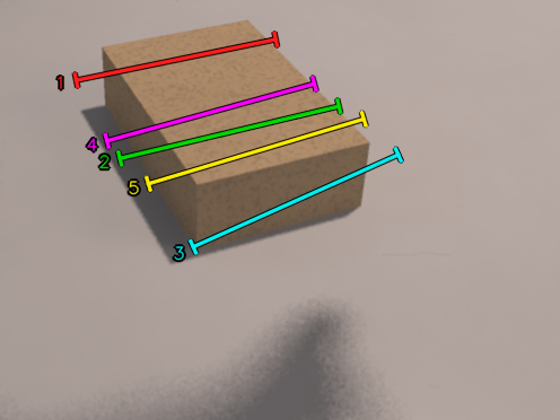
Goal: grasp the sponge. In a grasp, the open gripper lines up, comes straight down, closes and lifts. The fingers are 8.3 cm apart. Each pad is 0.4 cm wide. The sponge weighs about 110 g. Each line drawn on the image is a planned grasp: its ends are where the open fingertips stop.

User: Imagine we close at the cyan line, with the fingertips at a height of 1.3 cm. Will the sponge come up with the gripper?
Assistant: No
